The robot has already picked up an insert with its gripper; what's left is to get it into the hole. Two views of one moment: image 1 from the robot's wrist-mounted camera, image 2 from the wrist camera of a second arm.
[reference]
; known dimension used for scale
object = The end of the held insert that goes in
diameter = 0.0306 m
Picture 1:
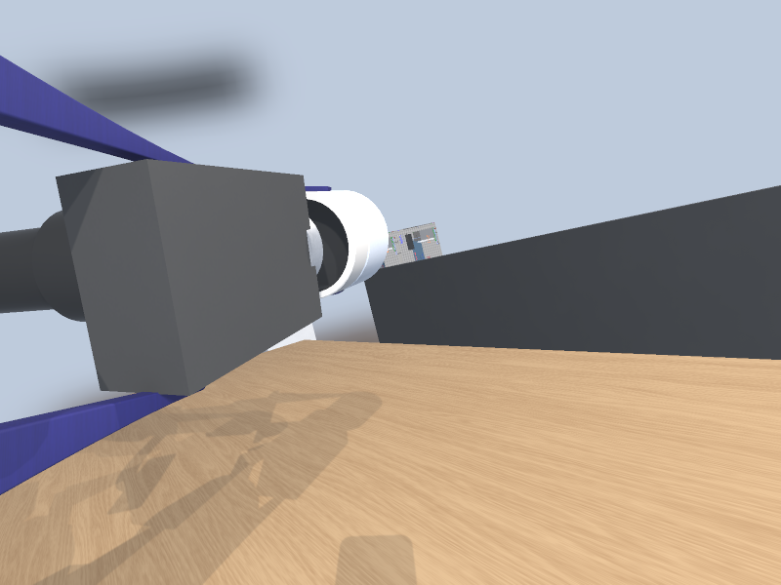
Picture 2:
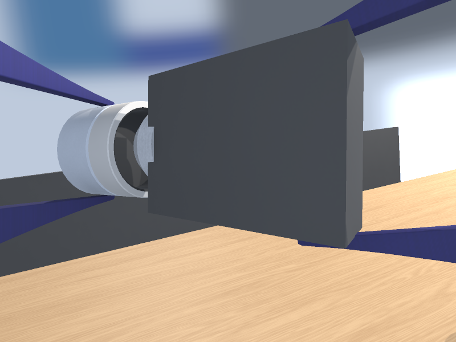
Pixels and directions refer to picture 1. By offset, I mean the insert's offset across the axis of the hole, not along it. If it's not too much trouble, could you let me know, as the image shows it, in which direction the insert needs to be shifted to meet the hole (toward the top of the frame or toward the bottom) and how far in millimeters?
Toward the bottom of the frame, 0.8 mm

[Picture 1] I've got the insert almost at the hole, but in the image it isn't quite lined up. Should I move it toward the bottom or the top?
bottom

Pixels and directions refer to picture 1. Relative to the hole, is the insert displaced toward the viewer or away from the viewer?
Away from the viewer
